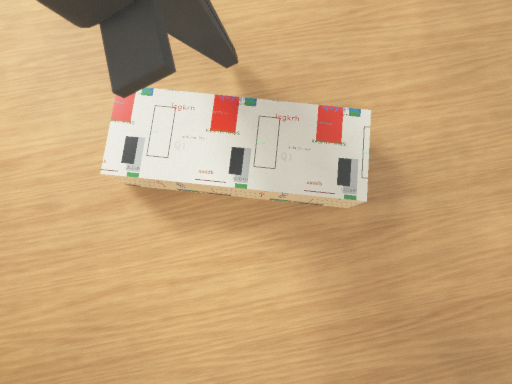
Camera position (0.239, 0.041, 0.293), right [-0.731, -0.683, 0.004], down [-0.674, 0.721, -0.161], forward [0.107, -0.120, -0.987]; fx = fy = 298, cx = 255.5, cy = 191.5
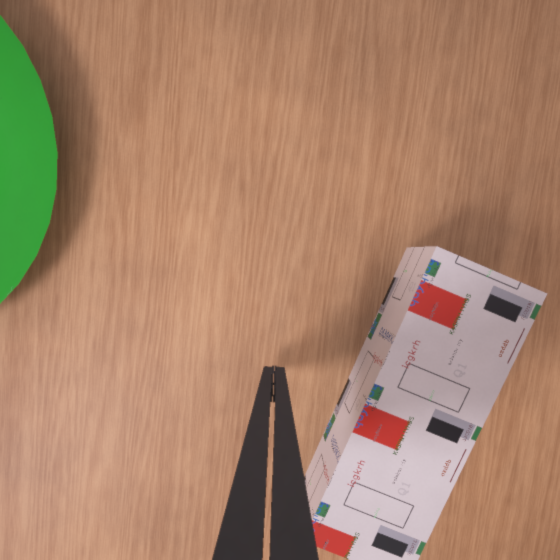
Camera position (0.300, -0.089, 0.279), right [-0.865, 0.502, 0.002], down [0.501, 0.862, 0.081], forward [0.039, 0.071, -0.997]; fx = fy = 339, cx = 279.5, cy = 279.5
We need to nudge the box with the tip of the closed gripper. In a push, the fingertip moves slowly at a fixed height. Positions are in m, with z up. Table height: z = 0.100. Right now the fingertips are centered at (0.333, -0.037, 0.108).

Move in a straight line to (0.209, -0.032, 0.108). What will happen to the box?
It slides, and turns clockwise by about 25° (seen from above).

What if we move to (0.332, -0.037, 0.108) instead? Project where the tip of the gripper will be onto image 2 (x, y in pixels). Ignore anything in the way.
(275, 371)

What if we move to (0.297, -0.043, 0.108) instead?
(328, 327)
